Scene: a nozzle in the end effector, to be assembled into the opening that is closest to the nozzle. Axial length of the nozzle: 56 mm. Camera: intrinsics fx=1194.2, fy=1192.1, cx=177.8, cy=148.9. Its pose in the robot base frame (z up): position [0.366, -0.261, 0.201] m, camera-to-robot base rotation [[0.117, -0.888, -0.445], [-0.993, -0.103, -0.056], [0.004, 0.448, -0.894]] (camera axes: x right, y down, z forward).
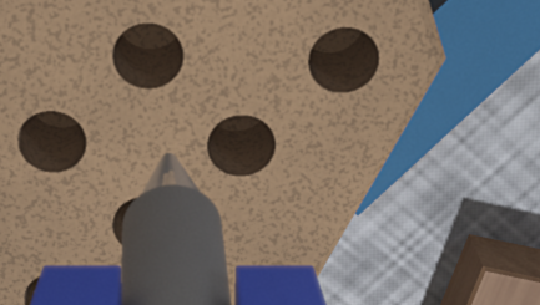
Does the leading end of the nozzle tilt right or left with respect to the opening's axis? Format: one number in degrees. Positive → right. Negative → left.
-2
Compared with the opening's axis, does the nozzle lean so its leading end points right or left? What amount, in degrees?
2° left
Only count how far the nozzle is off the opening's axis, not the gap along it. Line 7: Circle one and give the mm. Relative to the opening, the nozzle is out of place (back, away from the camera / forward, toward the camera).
Back, away from the camera, 4 mm
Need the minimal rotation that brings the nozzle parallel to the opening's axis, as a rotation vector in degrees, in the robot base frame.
[-2, 1, 0]
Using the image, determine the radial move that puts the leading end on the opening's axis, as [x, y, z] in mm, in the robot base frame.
[3.7, 3.9, 0.0]
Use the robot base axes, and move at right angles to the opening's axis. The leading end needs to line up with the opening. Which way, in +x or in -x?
+x
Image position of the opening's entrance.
(148, 56)
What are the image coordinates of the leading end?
(168, 159)
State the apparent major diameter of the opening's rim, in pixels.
71
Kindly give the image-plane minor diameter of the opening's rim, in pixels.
66
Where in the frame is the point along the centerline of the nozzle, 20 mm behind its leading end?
(172, 233)
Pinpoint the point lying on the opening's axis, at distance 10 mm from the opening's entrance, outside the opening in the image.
(146, 80)
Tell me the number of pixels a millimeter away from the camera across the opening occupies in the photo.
5.7
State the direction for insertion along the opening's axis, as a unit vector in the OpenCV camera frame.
[0.00, -0.45, 0.89]
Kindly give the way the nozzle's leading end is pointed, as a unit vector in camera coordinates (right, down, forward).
[-0.03, -0.46, 0.89]
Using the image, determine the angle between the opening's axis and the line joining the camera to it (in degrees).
22
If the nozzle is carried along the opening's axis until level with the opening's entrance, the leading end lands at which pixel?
(169, 79)
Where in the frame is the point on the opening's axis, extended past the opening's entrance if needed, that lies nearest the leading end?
(144, 133)
